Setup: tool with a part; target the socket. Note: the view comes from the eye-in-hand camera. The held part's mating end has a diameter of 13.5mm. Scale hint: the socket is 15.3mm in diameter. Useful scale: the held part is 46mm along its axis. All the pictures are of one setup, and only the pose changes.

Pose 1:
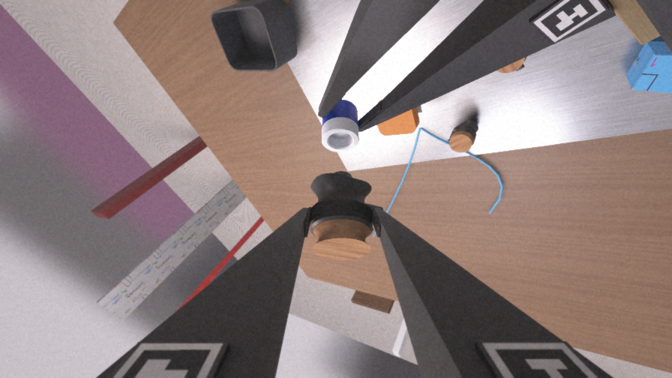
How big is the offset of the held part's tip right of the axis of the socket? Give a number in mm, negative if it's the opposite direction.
0.3
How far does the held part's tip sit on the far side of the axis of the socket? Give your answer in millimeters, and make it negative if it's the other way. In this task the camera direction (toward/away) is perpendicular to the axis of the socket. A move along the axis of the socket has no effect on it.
7.1
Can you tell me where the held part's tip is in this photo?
[341, 177]
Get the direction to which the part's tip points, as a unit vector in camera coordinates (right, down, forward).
[0.01, -0.83, 0.56]

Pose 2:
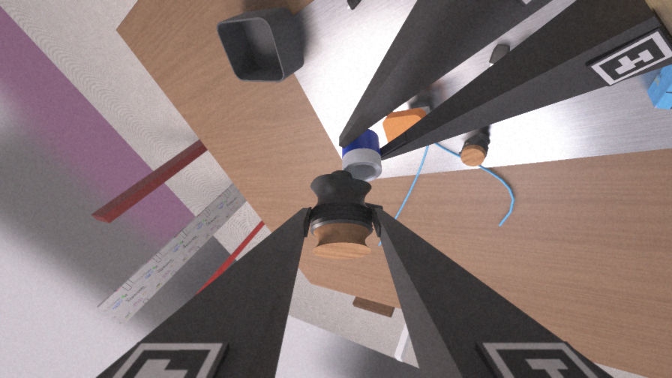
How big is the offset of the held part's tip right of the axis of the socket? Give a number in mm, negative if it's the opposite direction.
-12.5
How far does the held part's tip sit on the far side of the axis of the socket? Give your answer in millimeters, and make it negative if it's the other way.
2.5
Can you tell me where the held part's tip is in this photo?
[340, 175]
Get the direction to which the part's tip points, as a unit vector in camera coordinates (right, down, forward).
[0.00, -0.88, 0.48]

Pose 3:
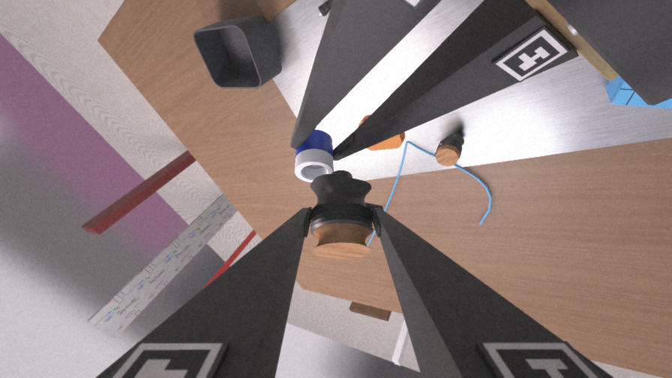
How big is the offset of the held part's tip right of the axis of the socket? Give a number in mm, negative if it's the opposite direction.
15.8
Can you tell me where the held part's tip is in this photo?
[340, 175]
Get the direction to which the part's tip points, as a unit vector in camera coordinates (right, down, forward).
[0.00, -0.88, 0.48]

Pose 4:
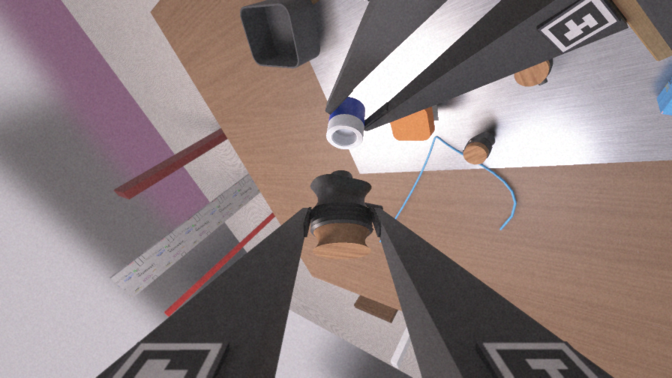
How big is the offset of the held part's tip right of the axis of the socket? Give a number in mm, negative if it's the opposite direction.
0.4
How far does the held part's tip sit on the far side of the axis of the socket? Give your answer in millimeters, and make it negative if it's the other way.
4.9
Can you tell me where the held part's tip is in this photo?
[340, 175]
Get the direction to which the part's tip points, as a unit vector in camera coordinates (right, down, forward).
[0.00, -0.88, 0.48]

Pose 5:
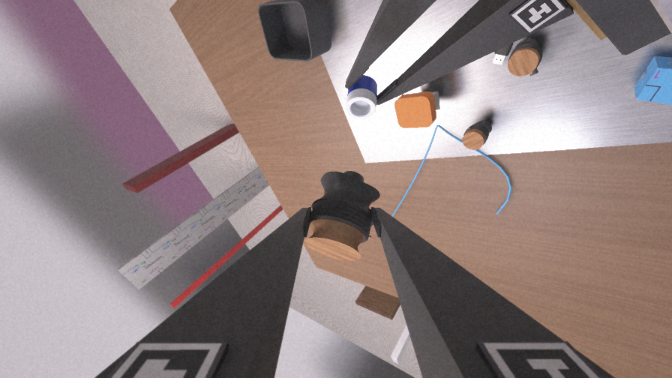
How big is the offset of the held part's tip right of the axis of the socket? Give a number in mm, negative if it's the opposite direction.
0.1
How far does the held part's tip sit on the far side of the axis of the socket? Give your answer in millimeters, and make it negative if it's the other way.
-12.7
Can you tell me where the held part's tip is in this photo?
[353, 177]
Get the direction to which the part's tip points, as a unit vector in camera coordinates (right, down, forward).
[0.26, -0.84, 0.48]

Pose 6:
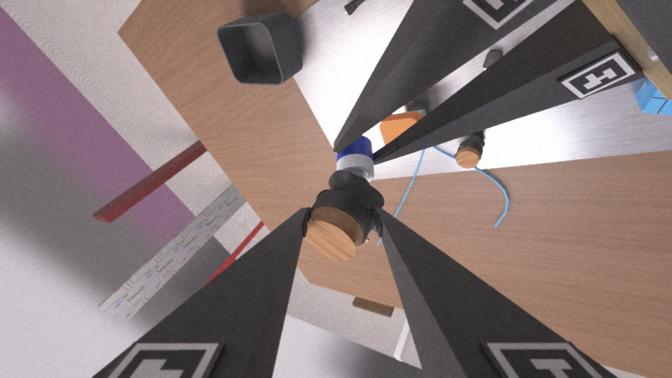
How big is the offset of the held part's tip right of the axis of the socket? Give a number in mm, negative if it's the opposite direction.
2.7
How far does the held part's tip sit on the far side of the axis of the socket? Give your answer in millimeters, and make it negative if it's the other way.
1.7
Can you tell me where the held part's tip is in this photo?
[360, 184]
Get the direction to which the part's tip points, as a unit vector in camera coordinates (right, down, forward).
[0.41, -0.64, 0.65]

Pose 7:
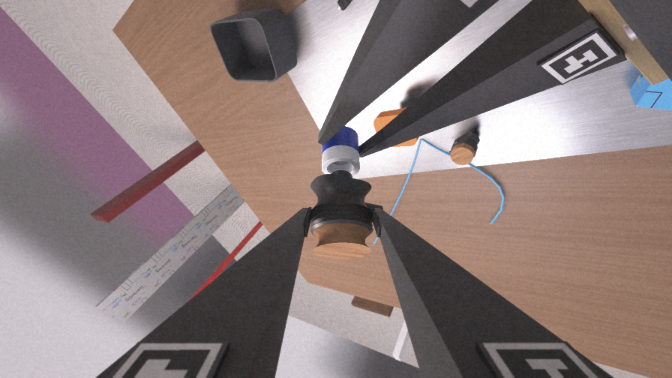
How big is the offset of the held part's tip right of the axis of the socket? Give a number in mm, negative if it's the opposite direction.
0.0
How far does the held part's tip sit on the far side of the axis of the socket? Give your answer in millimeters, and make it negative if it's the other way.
0.0
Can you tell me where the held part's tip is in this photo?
[340, 175]
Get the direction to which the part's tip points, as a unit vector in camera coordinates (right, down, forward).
[0.00, -0.88, 0.48]

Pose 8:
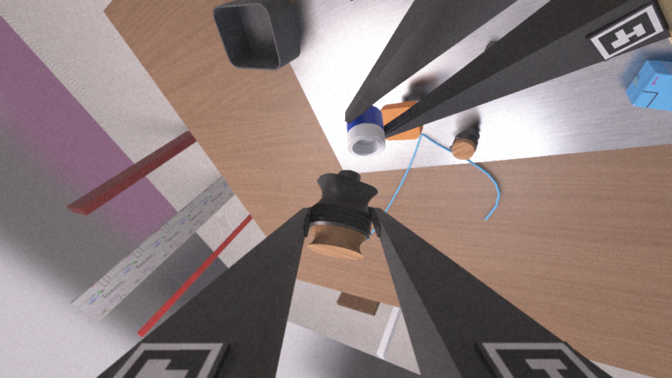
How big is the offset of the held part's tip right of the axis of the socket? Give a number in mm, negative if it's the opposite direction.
-10.7
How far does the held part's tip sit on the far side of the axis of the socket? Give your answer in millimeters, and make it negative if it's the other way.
3.6
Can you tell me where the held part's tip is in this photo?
[349, 175]
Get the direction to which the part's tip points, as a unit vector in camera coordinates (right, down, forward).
[0.19, -0.90, 0.39]
